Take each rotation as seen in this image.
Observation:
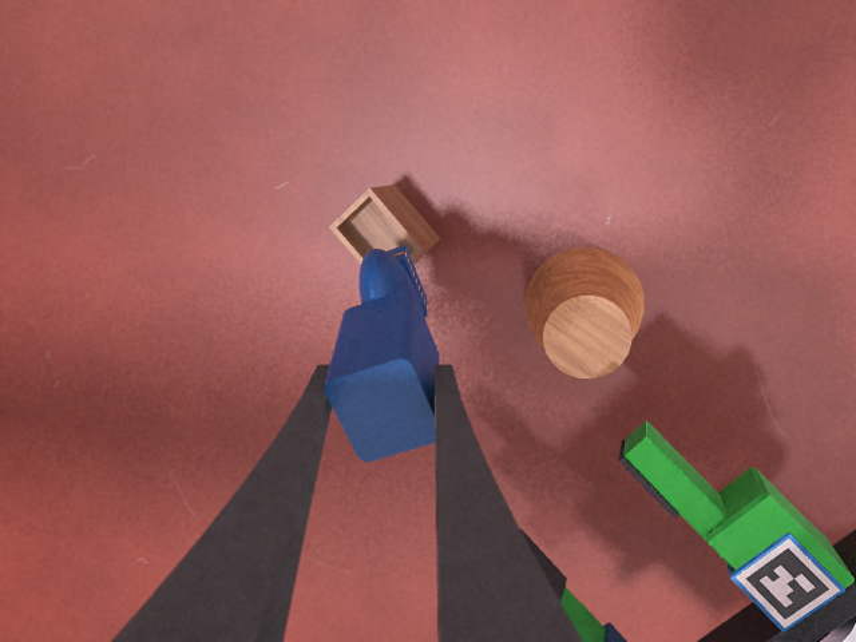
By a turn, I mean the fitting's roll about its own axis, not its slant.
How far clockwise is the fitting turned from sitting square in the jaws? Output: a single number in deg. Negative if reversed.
-20.0
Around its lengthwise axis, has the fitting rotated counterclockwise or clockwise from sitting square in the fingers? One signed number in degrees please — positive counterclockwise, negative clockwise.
20.0
